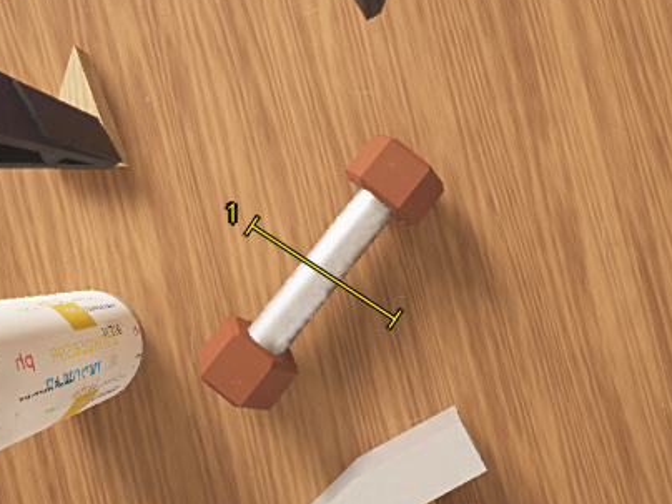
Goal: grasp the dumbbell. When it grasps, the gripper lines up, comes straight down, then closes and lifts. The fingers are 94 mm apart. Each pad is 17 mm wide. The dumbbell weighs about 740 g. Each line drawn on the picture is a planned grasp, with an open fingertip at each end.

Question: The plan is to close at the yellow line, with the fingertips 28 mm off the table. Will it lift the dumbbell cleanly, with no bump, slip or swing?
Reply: No.
